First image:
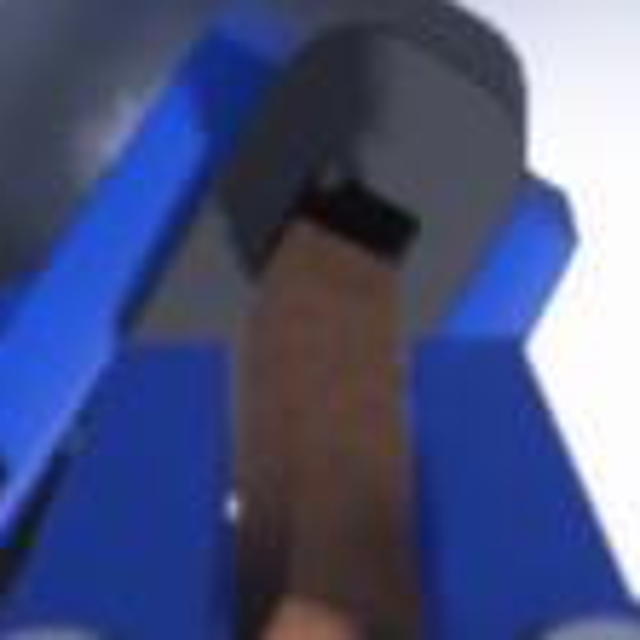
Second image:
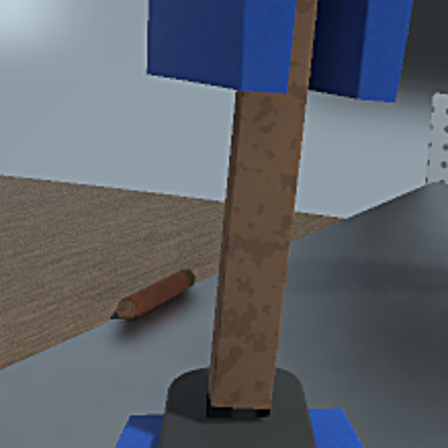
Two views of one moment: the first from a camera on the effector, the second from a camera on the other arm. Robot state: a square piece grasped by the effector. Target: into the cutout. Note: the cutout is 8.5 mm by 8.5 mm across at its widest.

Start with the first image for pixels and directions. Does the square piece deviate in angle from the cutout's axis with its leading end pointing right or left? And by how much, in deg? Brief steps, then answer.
Leading end at (319, 287)
30 mm back along its center line: (323, 472)
If it were straight, that would be at (273, 426)
The difference has a component of 61.8 px right
At about 18.05 px/mm, that's 61.8 / 18.05 = 3.4 mm
Its tail end leans asin(3.4 / 30) = 7° that way, so its leading end points left
Answer: Left, 7 degrees
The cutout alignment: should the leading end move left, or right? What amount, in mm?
Right, 0.4 mm
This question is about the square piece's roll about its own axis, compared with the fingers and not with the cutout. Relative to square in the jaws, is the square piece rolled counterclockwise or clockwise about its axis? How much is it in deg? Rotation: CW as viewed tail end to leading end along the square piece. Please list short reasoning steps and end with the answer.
Across its leading end, its midline runs from (270, 264) to (368, 309)
Square in the fingers, that would run from (264, 288) to (374, 285)
So it's rolled about 27° clockwise
Answer: Clockwise, 27 degrees
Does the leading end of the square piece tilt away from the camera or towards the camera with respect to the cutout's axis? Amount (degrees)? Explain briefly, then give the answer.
If it were straight, the square piece would be seen about 16° from end-on
It's seen about 20° from end-on
Its tail end leans 20 - 16 = 4° away from the camera, so its leading end points towards the camera
Answer: Towards, 4 degrees
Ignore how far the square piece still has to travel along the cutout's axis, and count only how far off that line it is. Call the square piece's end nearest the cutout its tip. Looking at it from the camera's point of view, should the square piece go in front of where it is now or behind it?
front
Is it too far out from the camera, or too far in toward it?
Too far out from the camera, 2.8 mm.
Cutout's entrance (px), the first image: (341, 241)
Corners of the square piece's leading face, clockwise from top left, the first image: (294, 217), (393, 263), (344, 355), (246, 310)
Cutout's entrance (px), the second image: (237, 404)
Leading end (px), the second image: (238, 395)
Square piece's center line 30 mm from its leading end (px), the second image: (263, 160)
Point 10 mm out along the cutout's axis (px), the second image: (235, 332)
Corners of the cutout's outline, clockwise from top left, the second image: (205, 393), (267, 391), (271, 416), (204, 419)
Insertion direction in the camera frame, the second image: [0.03, 0.95, 0.30]
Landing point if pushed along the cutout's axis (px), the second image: (239, 413)
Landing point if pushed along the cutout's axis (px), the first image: (323, 277)
